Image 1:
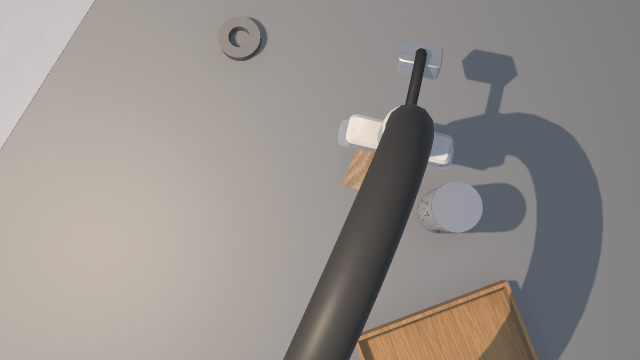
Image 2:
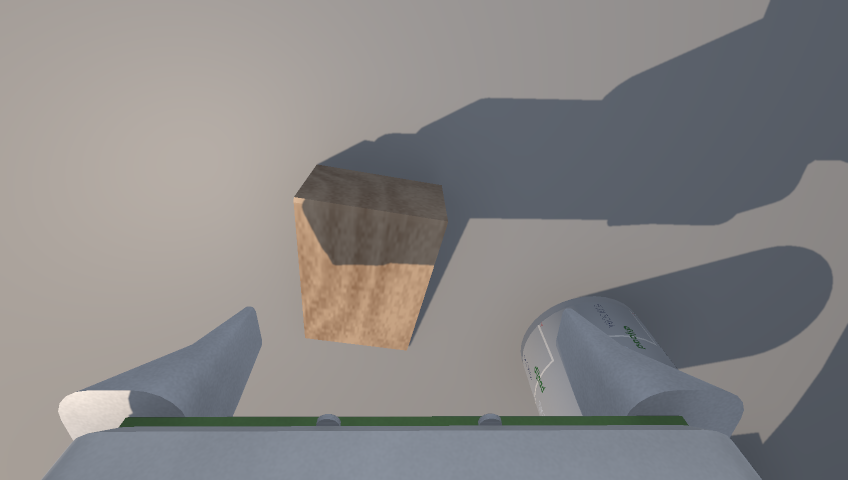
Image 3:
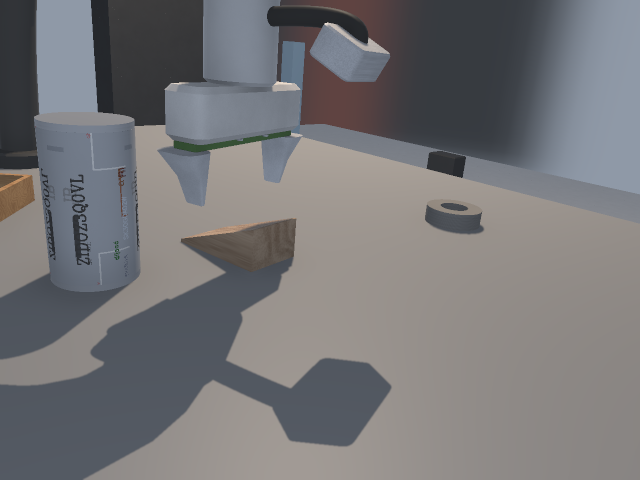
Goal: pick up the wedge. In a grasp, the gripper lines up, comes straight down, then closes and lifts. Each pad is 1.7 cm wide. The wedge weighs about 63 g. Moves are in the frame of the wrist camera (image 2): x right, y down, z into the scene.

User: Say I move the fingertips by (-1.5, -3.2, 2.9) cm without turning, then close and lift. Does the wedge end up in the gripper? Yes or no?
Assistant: Yes
